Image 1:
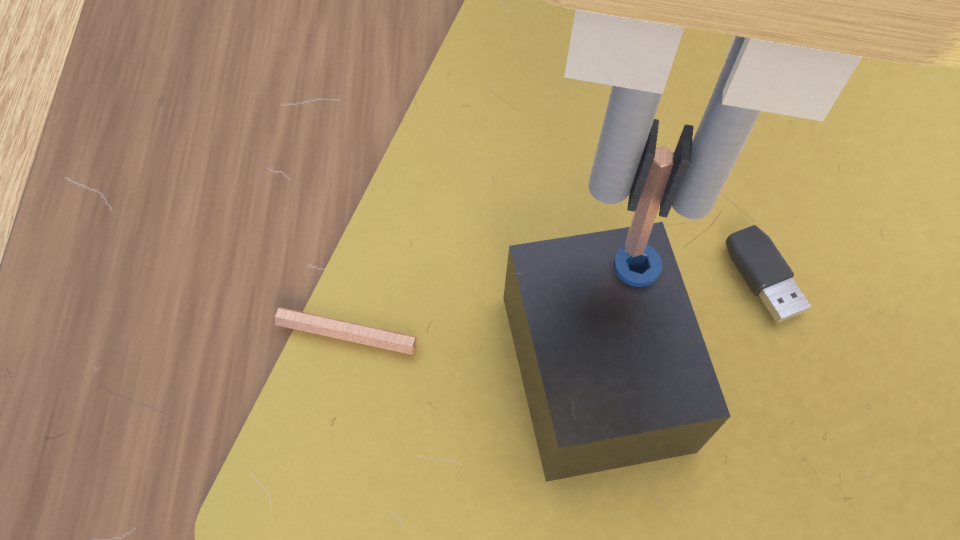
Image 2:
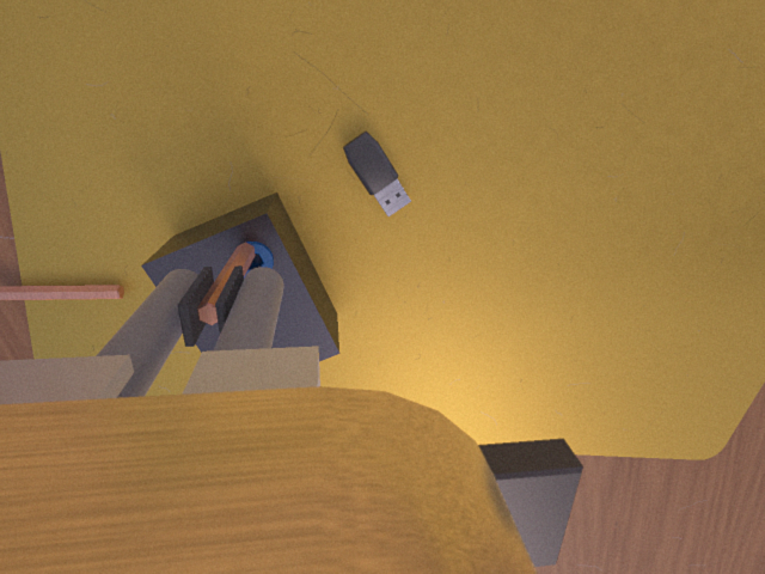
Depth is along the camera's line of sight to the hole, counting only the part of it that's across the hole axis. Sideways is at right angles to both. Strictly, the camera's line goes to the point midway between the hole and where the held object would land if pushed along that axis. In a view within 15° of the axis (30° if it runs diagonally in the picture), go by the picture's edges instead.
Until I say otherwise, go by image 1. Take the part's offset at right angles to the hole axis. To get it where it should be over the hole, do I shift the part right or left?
right
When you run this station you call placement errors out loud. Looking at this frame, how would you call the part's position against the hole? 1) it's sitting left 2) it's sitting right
1
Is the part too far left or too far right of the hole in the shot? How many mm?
Left, 2.7 mm
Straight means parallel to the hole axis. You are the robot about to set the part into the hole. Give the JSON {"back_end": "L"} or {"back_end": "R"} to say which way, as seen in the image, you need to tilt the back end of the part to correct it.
{"back_end": "R"}
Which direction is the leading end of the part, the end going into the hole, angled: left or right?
right
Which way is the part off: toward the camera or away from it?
Away from the camera, 4.0 mm.
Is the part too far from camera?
Yes
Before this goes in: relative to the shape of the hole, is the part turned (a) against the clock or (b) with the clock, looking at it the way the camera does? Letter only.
b
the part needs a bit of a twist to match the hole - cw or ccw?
ccw
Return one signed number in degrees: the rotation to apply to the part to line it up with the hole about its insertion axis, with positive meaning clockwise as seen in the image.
-22
